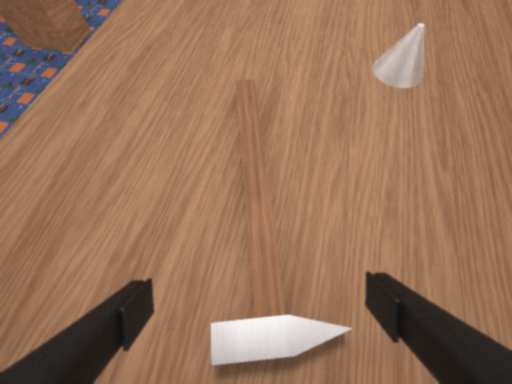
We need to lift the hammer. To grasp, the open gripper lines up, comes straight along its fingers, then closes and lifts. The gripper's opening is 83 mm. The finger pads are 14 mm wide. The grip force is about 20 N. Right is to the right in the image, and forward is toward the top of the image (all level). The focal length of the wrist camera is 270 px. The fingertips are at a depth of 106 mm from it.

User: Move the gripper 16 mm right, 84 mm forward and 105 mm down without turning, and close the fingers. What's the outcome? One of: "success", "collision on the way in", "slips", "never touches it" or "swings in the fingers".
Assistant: swings in the fingers
